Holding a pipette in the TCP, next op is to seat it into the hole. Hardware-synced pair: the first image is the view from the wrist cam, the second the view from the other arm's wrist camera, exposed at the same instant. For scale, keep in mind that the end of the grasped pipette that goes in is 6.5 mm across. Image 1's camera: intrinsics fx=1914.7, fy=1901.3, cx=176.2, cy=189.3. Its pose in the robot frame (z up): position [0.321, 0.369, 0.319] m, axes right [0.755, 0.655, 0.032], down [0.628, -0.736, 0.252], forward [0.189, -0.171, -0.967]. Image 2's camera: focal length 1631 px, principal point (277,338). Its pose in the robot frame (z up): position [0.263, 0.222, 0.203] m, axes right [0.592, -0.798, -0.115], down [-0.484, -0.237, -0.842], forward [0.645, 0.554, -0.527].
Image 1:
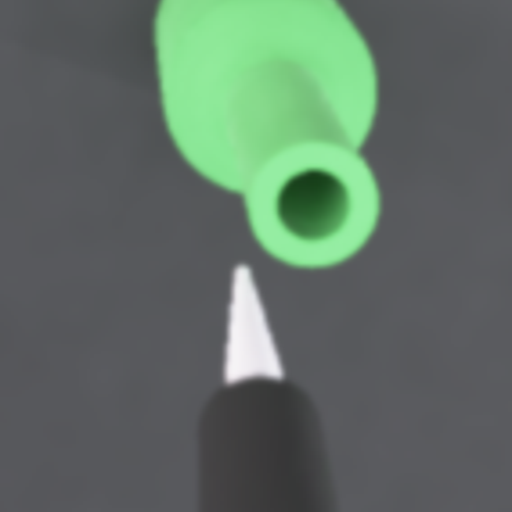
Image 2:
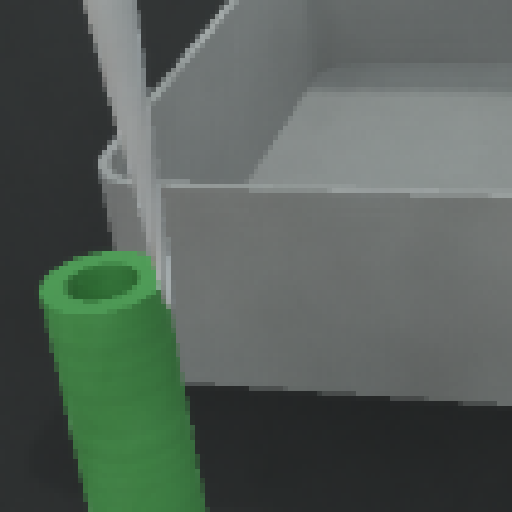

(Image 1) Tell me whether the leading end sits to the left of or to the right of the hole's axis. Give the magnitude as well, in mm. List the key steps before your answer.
Leading end at (242,272), hole at (313,205)
Gap along the axis ≈ 0.6 mm
Pushed straight in, it lands at (241,271)
Its miss has a component of 87.5 px to the left
Scale that way ≈ 8.93 px/mm
Offset = 87.5 / 8.93 = 9.8 mm
So: Left, 9.8 mm
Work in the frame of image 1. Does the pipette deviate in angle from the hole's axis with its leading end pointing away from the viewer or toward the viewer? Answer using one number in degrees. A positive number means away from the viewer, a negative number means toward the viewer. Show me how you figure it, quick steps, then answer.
Leading end at (242,272)
50 mm back along its center line: (259,433)
If it were straight, that would be at (279,440)
The difference has a component of 12.6 px toward the viewer
At about 10.67 px/mm, that's 12.6 / 10.67 = 1.2 mm
Its back end leans asin(1.2 / 50) = 1° that way, so its leading end points away from the viewer
So: 1
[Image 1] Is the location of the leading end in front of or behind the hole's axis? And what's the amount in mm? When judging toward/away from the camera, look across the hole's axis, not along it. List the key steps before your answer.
Image 1: leading end at (242,272), hole at (313,205)
Image 2: leading end at (169,303), hole at (101,281)
Let g be the gap along the axis, d the offset away from image 1's camera, and s the offset to the right in image 1
s ≈ -9.8 mm
In image 1 it looks 4.2 mm out along the axis: 0.28 g + 0.96 d + 0.08 s = 4.2
In image 2 it looks -3.7 mm out along the axis: 0.88 g + 0.09 d + 0.47 s = -3.7
Solving: g = 0.5 mm, d = 5.0 mm
So: Behind, 5.0 mm
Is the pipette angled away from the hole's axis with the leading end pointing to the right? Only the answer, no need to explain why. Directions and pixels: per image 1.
Yes
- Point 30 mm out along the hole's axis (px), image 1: (344,285)
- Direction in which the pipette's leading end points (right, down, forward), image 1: [0.00, -0.24, 0.97]
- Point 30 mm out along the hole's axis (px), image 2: (52,35)
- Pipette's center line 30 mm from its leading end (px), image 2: (119,52)
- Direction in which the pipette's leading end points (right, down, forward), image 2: [0.13, 0.82, 0.56]
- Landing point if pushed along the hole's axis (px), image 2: (170,307)
